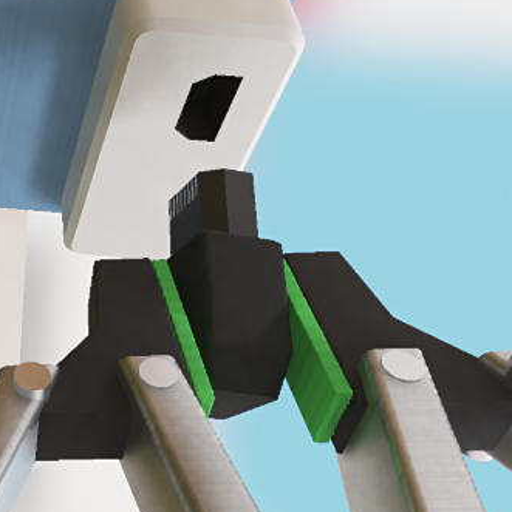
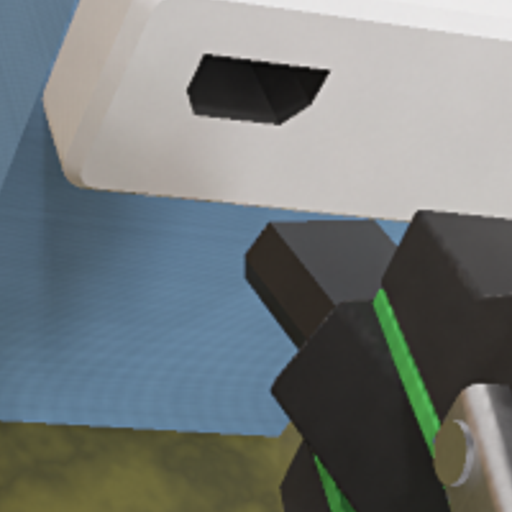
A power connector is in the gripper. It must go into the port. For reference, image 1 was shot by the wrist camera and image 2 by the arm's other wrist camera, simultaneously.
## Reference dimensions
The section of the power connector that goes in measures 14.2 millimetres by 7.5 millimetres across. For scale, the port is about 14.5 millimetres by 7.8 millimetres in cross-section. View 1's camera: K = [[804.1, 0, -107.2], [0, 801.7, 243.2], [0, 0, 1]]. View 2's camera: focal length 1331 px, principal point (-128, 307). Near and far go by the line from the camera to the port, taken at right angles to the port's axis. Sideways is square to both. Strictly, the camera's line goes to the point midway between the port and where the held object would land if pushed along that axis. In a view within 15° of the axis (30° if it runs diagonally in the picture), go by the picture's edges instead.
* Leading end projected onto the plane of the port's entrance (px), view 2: (240, 115)
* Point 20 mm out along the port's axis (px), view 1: (226, 191)
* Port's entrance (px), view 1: (205, 108)
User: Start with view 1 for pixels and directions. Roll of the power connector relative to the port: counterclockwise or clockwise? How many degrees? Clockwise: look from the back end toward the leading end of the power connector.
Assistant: Clockwise, 7.5°
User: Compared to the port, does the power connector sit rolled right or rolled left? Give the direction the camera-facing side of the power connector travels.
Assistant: Right
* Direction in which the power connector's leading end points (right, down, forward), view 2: [-0.37, -0.73, 0.57]
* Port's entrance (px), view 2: (252, 91)
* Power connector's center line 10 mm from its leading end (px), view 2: (361, 323)
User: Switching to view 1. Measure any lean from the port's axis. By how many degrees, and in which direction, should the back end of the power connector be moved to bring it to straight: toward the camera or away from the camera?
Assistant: 14.7°, toward the camera
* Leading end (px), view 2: (300, 246)
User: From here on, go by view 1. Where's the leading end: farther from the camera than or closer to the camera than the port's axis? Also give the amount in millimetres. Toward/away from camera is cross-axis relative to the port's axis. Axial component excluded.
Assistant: Closer, 1 mm
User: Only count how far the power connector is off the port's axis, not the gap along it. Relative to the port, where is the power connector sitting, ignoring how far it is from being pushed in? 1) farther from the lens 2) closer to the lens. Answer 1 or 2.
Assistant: 2
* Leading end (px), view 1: (205, 189)
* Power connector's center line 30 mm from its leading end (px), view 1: (216, 377)
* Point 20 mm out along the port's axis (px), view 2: (315, 224)
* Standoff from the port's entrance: 20 mm
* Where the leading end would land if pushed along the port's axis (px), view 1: (187, 107)
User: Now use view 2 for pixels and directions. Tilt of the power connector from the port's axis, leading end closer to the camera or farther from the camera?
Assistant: Closer
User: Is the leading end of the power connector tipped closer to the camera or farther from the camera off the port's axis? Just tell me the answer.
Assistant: Closer
